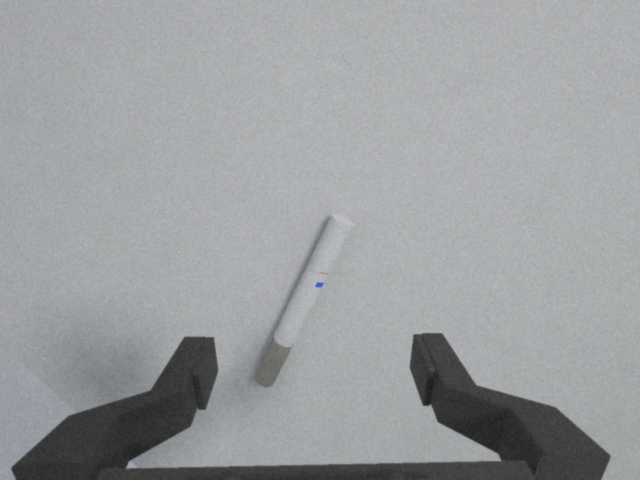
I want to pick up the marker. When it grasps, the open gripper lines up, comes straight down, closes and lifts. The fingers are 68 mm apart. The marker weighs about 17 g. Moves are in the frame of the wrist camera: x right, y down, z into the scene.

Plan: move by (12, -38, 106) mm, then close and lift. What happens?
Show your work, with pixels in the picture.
Open fingertips: (282, 242) and (389, 241)
Their height above the table: 13 mm
Way in: clear.
The fingers overlap it by 3 mm from their tips.
They meet a corner or a slope.
That's too steep for friction to hold.
Answer: It slips out of the fingers as they lift.
